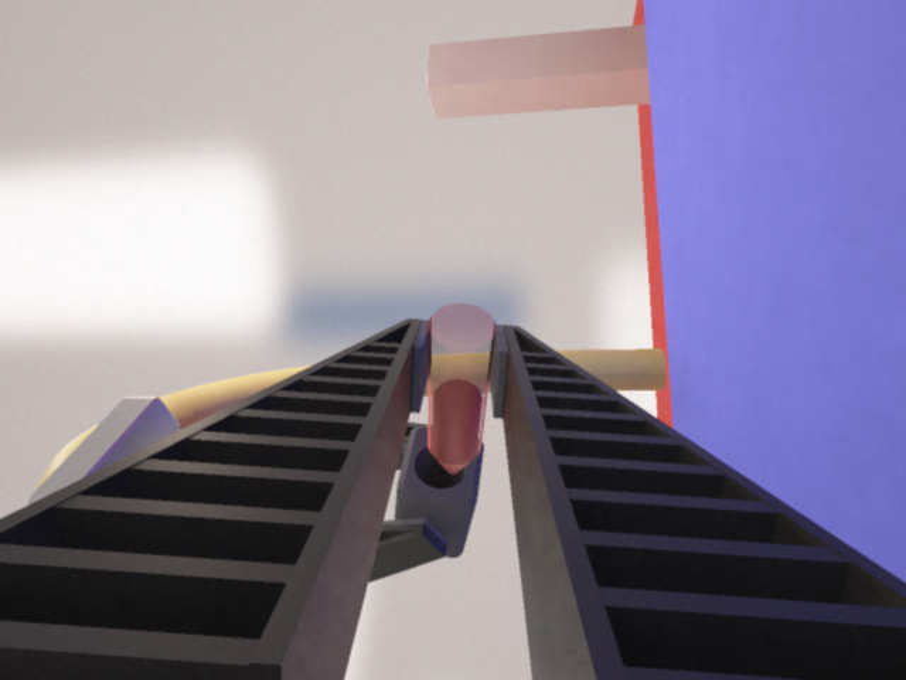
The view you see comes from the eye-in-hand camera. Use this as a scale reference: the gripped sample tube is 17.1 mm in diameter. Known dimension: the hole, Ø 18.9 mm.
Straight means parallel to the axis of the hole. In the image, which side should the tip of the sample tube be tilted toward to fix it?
Left
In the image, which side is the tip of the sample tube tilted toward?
Right
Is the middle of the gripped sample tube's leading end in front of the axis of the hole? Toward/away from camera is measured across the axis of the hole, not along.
yes
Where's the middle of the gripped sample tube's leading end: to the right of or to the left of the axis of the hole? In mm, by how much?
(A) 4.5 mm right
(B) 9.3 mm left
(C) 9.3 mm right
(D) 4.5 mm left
A
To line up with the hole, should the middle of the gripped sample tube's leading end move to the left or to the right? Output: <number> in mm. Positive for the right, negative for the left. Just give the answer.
-4.5
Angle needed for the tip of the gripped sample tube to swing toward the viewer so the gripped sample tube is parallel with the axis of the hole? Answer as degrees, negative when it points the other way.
2
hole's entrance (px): (440, 465)
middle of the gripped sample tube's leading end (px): (453, 468)
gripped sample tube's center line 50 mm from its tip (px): (459, 369)
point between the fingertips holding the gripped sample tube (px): (460, 351)
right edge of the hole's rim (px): (466, 470)
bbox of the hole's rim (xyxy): [414, 444, 466, 488]
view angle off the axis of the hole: 34 degrees
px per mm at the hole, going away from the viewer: 2.4
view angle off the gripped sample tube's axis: 32 degrees
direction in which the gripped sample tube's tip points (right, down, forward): [-0.04, 0.70, 0.71]
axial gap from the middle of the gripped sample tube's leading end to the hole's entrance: 10.4 mm
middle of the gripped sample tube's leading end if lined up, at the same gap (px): (443, 448)
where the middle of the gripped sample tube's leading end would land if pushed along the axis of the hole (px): (449, 485)
